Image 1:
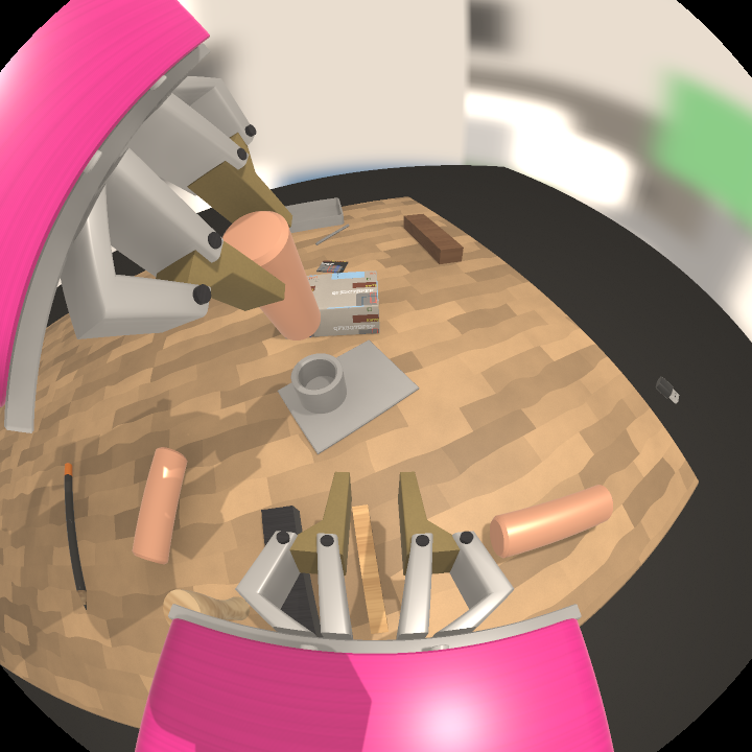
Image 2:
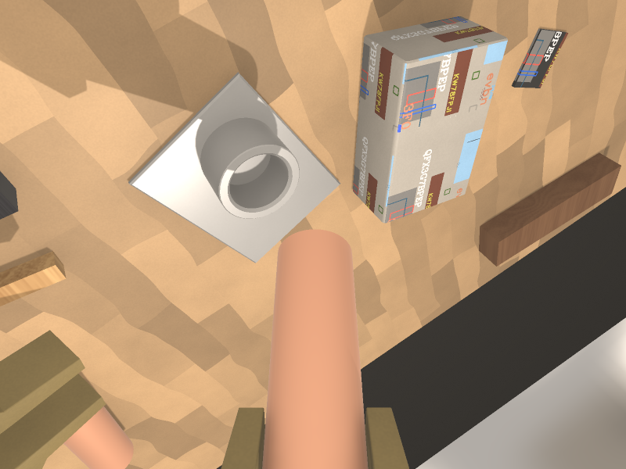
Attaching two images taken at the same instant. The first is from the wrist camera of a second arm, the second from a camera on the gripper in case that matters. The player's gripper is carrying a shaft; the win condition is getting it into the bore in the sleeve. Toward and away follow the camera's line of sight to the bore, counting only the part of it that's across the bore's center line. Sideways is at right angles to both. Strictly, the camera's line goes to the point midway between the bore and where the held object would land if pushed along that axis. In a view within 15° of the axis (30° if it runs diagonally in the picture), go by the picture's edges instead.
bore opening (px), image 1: (316, 372)
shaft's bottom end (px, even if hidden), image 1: (299, 320)
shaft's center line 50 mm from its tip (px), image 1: (274, 276)
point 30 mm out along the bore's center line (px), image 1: (307, 341)
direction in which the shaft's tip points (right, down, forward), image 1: [-0.02, 0.21, 0.98]
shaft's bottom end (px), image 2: (314, 251)
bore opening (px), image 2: (260, 184)
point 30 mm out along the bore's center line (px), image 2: (292, 227)
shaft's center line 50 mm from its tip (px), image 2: (315, 386)
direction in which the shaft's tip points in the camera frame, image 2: [0.00, -0.72, 0.70]
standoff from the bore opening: 46.0 mm
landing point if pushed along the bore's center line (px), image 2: (262, 180)
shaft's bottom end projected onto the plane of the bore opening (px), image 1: (314, 371)
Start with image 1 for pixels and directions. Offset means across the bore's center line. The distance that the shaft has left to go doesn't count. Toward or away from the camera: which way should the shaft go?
Toward the camera
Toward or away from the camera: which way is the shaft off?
Away from the camera
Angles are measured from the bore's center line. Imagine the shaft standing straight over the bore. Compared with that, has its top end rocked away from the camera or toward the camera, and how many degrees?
Toward the camera, 27 degrees.
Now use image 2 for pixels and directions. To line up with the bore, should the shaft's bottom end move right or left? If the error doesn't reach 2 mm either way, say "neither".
neither
